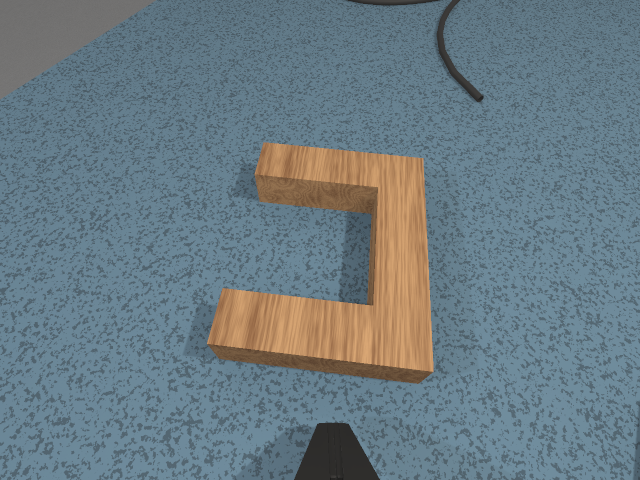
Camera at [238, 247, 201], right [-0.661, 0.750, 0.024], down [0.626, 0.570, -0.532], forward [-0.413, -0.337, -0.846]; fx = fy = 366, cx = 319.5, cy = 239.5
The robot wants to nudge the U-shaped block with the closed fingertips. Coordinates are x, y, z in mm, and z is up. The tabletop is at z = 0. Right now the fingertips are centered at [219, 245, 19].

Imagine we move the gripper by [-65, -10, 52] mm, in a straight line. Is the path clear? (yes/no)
yes

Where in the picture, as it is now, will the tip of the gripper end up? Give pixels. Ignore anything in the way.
[424, 263]
